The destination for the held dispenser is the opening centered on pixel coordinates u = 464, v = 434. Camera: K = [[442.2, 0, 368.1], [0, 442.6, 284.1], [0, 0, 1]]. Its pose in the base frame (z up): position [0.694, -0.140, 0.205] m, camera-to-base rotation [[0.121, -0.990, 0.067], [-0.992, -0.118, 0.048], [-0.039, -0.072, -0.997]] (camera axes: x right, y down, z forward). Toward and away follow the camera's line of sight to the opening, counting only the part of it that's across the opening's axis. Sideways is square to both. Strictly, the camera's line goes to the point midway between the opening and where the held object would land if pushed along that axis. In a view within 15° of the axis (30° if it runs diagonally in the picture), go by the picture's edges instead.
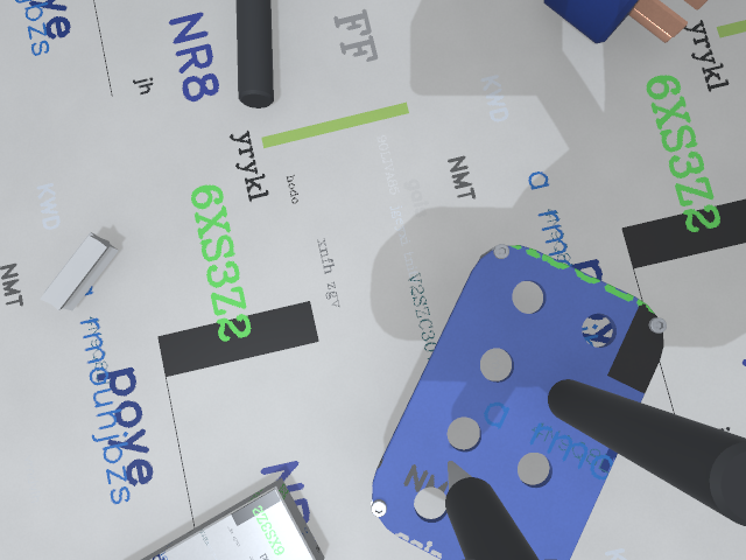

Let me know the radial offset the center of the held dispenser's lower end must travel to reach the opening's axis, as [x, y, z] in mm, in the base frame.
[7.4, -4.5, 0.0]
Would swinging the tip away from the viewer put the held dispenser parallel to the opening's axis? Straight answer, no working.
yes
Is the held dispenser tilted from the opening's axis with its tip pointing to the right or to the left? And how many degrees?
1 degree left
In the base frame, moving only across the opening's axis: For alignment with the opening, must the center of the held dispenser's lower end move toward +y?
no
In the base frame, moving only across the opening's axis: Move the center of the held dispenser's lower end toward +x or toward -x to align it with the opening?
+x
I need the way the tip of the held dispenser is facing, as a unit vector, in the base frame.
[0.09, 0.09, -0.99]
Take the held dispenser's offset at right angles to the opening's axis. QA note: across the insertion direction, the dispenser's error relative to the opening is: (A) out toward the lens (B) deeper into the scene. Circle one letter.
B
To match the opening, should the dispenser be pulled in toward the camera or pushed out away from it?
Pulled in
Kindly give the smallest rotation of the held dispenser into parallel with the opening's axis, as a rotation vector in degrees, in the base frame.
[-5, 5, 0]
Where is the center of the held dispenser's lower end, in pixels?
(450, 463)
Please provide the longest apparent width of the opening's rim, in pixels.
35
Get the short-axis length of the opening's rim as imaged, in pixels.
34
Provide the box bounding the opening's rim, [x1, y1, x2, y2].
[447, 417, 481, 451]
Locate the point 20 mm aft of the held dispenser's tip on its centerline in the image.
(468, 498)
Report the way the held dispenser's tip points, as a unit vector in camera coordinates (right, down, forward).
[-0.04, -0.03, 1.00]
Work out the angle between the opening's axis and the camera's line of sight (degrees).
17
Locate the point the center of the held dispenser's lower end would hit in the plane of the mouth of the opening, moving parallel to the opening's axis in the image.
(447, 456)
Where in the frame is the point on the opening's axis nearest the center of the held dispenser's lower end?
(468, 440)
